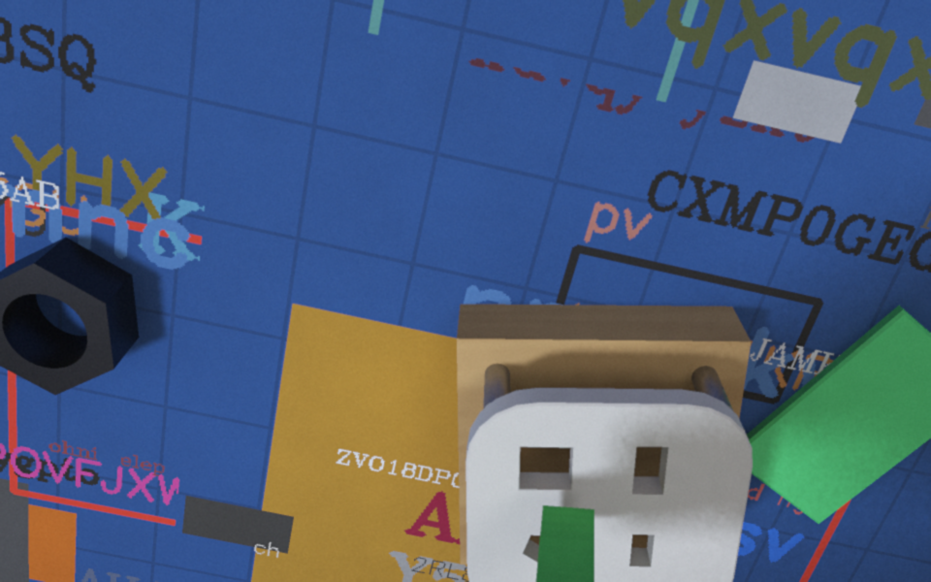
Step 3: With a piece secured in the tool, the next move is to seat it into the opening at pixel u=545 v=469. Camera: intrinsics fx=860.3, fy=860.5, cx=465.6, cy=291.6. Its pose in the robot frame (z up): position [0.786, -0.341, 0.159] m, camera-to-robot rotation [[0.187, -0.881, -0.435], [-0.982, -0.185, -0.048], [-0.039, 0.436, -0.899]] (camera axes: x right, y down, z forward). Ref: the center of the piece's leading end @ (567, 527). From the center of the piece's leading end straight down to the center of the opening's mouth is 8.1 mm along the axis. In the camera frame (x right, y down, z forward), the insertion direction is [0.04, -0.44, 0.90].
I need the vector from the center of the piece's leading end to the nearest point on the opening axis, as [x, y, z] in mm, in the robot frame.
[5.4, 4.7, 0.0]

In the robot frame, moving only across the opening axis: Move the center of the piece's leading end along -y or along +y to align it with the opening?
+y

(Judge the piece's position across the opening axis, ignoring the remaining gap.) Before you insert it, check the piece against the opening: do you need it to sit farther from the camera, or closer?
Closer

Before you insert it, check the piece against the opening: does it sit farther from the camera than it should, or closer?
Farther

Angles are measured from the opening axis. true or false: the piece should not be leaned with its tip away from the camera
true

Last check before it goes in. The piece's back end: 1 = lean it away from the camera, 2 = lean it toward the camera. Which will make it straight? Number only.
1

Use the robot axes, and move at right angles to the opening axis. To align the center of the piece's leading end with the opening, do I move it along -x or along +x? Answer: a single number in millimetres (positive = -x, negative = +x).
-5.4

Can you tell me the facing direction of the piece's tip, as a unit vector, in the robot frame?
[-0.06, -0.11, -0.99]

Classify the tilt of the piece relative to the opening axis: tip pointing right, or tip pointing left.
Right

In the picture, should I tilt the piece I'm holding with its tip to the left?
Yes

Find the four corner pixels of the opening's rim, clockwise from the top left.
(520, 447), (573, 448), (571, 490), (519, 489)

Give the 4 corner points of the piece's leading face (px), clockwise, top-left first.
(545, 505), (591, 509), (589, 548), (543, 544)

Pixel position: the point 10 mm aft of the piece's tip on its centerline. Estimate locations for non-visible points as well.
(565, 564)

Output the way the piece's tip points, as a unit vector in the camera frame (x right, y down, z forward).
[0.14, -0.36, 0.92]

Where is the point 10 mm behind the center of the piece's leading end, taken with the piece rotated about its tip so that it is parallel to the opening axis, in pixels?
(571, 568)

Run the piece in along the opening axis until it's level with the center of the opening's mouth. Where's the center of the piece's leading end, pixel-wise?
(564, 497)
